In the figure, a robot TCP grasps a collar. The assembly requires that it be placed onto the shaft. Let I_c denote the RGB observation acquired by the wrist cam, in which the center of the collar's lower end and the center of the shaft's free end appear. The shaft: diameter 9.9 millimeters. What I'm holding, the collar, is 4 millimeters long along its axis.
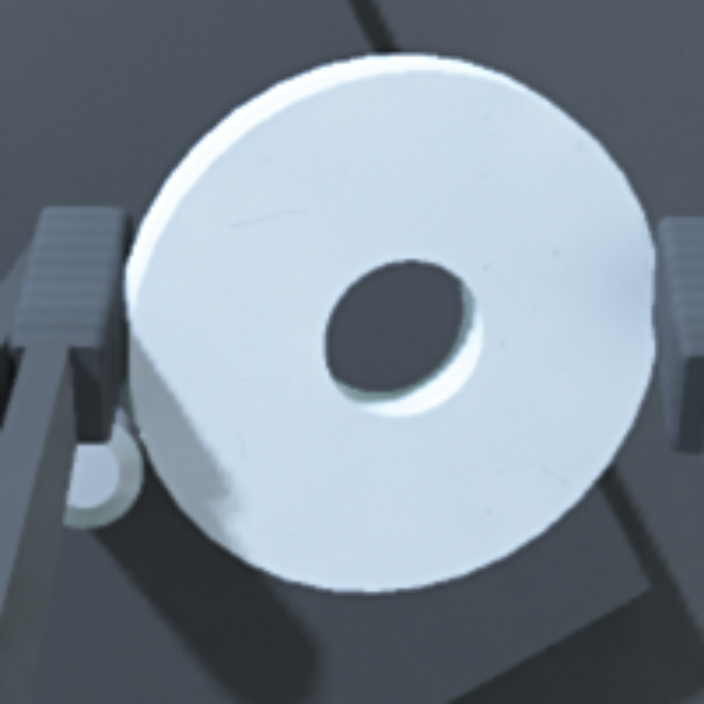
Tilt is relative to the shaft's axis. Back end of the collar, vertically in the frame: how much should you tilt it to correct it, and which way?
17°, up
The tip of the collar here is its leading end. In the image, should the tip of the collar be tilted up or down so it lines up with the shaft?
down
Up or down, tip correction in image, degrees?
Down 17°
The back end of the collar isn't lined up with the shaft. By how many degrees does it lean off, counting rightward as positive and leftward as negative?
+9°
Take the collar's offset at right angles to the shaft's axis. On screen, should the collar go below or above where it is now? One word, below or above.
below
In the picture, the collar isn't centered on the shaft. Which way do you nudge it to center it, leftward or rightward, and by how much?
Leftward, 21 mm
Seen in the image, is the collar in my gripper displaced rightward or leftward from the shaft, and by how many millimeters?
Rightward, 21 mm
